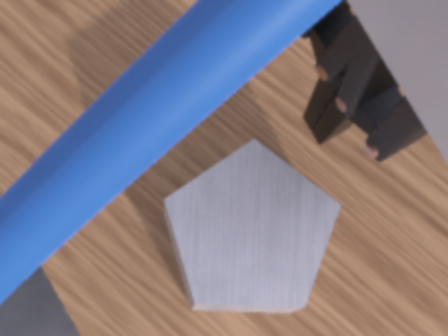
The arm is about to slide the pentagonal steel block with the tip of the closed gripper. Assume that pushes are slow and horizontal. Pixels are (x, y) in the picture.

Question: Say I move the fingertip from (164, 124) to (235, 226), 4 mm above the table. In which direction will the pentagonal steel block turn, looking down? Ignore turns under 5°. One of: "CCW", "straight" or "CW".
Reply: straight
